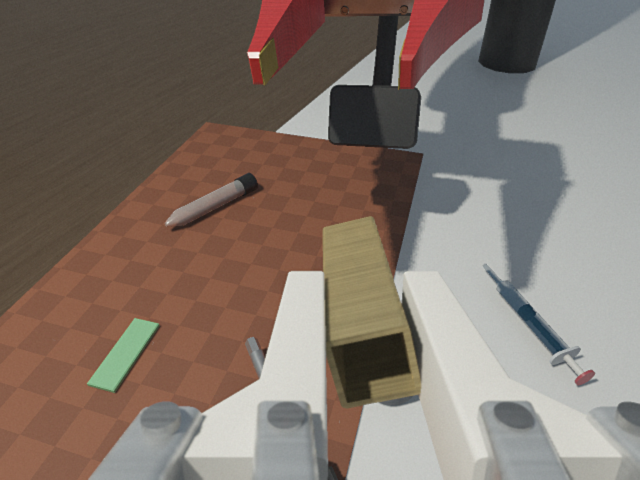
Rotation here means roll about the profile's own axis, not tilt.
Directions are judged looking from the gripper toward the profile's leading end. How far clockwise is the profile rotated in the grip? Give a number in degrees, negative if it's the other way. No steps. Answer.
-14
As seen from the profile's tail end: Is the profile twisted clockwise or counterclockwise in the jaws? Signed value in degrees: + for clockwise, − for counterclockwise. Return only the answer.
-14
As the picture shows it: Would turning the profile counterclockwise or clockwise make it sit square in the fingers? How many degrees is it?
Clockwise, 14°
